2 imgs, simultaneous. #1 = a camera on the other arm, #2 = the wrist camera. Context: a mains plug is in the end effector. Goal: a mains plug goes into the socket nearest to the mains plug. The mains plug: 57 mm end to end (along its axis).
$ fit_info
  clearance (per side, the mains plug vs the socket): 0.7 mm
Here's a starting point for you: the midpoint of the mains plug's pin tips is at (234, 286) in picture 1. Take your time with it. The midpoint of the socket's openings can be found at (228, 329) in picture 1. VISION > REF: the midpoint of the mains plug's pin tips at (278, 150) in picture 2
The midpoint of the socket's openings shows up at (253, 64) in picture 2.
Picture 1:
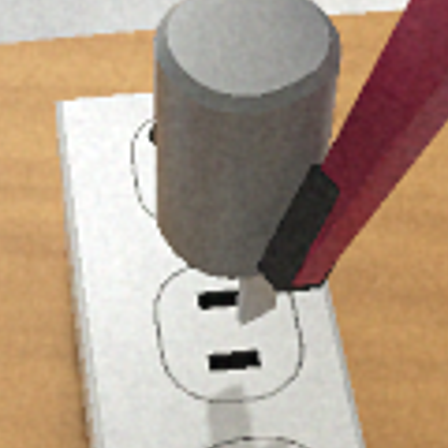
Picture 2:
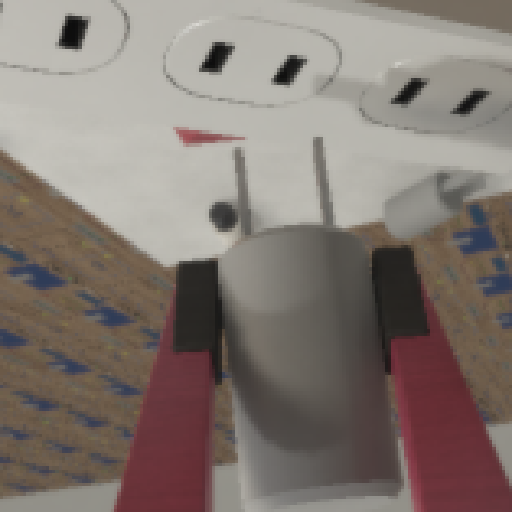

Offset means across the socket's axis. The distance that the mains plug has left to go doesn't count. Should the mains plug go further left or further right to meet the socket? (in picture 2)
left

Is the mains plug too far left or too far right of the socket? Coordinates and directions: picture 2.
right

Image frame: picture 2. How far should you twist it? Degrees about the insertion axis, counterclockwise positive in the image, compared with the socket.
-24

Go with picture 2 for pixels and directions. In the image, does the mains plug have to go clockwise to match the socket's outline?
Yes.

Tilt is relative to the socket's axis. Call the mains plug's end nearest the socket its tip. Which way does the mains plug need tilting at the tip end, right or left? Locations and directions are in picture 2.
Right

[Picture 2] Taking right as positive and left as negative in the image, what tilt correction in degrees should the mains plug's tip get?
3°
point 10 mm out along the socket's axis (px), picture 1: (230, 292)
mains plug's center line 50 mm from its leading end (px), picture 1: (246, 73)
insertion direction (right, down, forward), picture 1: [-0.05, 0.55, 0.83]
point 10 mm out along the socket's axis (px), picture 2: (257, 117)
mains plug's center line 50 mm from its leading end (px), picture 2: (318, 457)
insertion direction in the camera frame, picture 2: [-0.08, -0.94, 0.32]
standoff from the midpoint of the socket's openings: 16 mm
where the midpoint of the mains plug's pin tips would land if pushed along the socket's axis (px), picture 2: (271, 67)
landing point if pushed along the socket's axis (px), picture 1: (231, 344)
